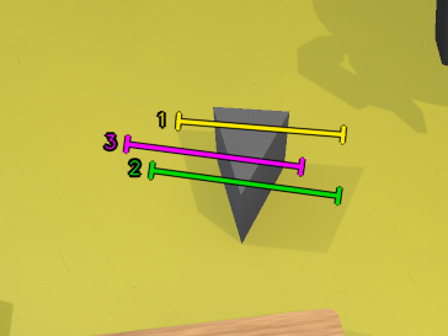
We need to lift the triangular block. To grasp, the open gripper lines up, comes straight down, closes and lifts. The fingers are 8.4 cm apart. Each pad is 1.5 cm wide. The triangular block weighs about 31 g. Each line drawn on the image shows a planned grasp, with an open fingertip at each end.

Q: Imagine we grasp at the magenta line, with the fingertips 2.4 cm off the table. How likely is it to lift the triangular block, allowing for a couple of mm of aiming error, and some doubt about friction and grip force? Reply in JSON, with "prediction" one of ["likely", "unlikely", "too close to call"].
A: {"prediction": "likely"}
